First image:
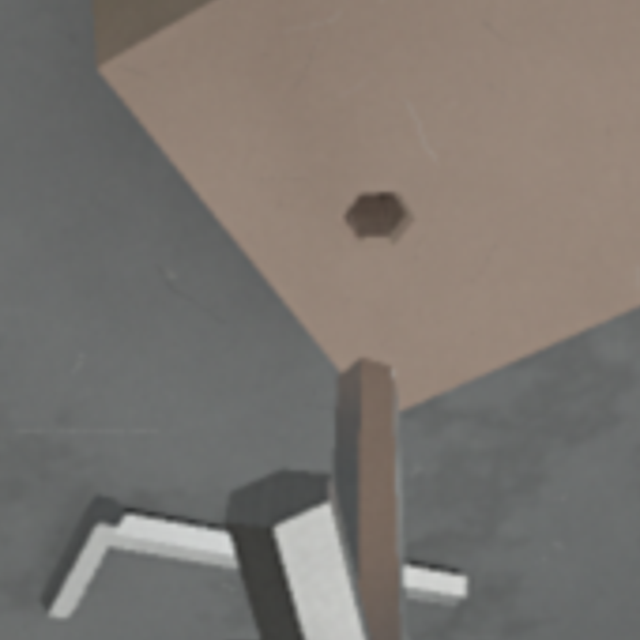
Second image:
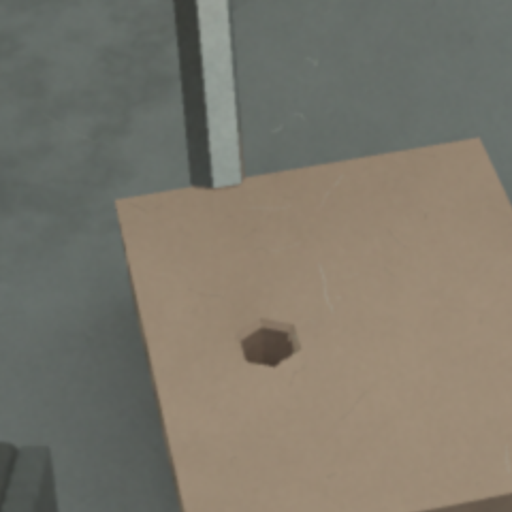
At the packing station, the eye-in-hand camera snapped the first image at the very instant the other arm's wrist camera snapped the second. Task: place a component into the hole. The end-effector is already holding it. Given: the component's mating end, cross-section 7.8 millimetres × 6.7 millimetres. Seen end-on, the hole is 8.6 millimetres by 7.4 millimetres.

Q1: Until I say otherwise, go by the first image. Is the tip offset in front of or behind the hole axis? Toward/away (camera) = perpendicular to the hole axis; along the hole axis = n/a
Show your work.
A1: The first image: tip at (367, 385), hole at (375, 220)
The second image: tip at (218, 184), hole at (267, 342)
Let g be the gap along the axis, d the offset away from the first image's camera, and s the offset to the right in the first image
s ≈ -4.9 mm
In the first image it looks 18.2 mm out along the axis: 0.68 g + 0.73 d + 0.01 s = 18.2
In the second image it looks 21.2 mm out along the axis: 0.71 g - 0.7 d - 0.13 s = 21.2
Solving: g = 27.9 mm, d = -1.0 mm
=> In front
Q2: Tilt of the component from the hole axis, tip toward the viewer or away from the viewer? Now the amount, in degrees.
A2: 26° away
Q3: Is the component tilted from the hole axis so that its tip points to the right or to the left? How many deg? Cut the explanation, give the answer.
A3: 4° right
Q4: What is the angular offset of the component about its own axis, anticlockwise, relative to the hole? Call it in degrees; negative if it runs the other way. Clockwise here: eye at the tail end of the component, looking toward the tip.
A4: -17
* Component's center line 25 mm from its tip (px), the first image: (367, 481)
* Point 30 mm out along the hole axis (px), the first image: (410, 395)
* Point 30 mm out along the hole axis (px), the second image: (252, 179)
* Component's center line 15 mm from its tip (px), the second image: (208, 67)
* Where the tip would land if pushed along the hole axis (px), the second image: (235, 335)
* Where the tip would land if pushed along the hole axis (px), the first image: (338, 221)
